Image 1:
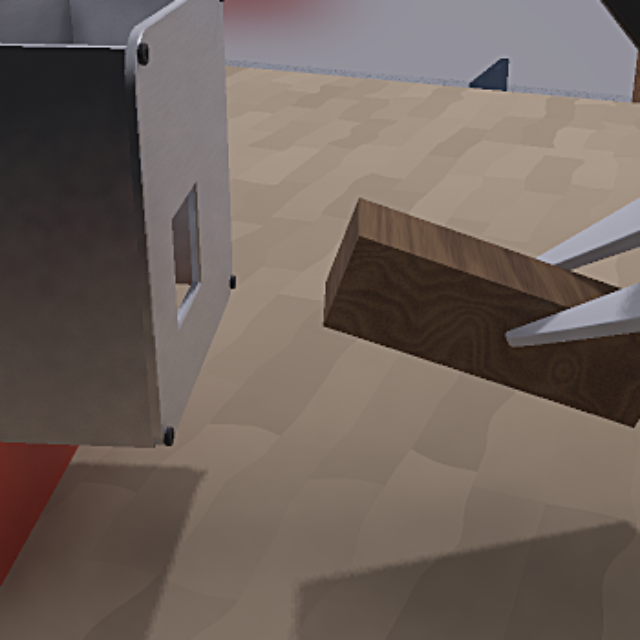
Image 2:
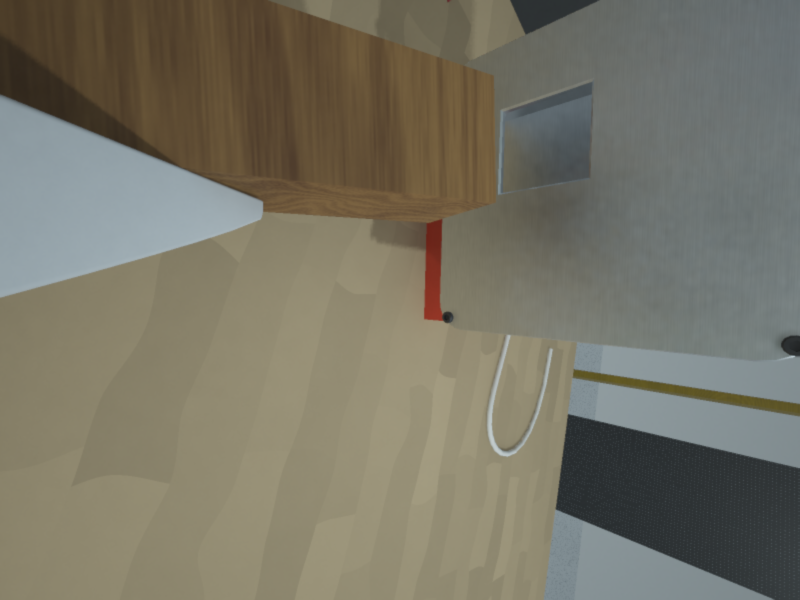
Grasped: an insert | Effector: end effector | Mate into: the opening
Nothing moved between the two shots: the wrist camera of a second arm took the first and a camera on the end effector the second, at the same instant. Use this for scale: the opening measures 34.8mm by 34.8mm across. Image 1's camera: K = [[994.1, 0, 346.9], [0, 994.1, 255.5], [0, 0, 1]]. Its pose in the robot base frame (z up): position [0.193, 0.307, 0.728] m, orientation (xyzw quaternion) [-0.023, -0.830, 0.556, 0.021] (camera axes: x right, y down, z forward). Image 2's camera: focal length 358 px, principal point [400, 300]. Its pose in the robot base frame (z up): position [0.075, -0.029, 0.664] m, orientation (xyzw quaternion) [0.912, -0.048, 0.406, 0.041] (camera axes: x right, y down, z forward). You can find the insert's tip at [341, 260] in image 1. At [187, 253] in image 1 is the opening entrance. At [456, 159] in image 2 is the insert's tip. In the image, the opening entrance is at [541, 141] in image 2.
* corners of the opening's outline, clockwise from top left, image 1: [196, 184], [201, 281], [178, 327], [172, 221]
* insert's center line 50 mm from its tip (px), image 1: [479, 306]
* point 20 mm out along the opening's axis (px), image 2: [520, 123]
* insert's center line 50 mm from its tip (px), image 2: [295, 131]
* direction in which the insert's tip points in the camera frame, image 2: [0.88, -0.05, 0.48]
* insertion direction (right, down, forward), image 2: [0.67, 0.00, 0.74]
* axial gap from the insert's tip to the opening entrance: 48 mm
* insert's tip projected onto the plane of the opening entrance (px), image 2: [519, 192]
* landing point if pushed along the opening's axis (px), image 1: [200, 255]

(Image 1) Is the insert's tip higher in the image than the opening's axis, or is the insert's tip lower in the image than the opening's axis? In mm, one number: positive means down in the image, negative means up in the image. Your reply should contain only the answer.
0

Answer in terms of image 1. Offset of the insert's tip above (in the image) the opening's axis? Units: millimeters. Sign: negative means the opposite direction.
0

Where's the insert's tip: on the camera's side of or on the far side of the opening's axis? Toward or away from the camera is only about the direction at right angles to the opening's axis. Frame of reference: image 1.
far side

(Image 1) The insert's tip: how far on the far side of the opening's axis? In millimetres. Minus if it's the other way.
21

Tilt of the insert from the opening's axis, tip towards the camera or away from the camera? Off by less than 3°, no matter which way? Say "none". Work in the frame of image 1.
towards

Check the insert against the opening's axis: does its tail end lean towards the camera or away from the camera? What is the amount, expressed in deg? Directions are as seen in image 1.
away, 10.9°

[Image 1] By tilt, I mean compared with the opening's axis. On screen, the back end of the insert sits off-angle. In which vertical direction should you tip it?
Up

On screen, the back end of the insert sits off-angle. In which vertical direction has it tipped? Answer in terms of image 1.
Down
